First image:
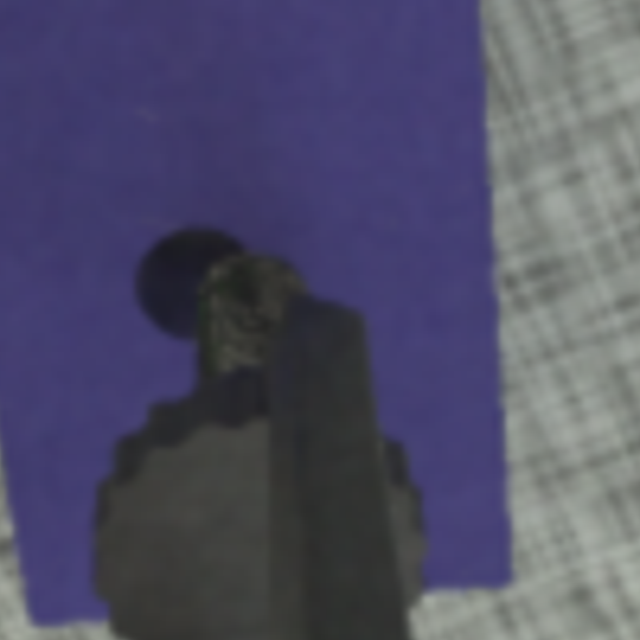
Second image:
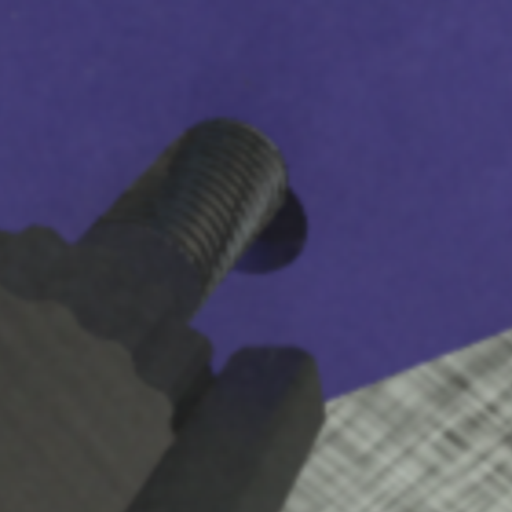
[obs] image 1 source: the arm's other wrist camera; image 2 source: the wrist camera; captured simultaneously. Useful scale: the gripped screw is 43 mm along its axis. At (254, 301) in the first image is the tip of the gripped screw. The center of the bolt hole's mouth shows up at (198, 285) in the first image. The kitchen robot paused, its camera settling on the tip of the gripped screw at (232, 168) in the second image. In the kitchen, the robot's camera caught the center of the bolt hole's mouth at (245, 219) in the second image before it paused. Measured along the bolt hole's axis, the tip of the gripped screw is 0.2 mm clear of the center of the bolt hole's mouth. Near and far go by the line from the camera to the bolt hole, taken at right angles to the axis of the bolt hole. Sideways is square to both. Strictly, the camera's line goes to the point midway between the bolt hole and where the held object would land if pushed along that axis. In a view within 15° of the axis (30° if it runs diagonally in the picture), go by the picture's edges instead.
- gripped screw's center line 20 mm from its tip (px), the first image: (256, 412)
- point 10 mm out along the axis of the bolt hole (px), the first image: (196, 338)
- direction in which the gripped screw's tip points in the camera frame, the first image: [0.01, -0.51, 0.86]
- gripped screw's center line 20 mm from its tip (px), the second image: (141, 274)
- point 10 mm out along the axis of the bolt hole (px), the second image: (205, 271)
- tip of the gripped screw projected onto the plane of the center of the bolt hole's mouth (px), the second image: (233, 167)
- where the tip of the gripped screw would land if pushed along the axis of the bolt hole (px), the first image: (254, 300)
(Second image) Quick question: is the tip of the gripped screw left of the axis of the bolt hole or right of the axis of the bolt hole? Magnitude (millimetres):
3.5 mm left
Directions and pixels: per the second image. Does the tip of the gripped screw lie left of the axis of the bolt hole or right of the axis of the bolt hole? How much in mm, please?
3.5 mm left
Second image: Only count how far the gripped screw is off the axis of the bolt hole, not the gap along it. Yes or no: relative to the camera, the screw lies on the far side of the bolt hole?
No
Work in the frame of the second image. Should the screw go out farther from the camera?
Yes
